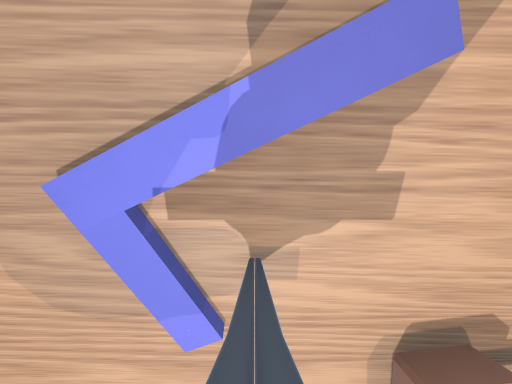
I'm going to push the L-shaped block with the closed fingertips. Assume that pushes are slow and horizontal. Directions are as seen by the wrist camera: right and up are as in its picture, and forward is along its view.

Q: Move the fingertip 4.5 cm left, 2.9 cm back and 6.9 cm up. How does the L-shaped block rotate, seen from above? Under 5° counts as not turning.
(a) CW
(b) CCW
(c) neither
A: c
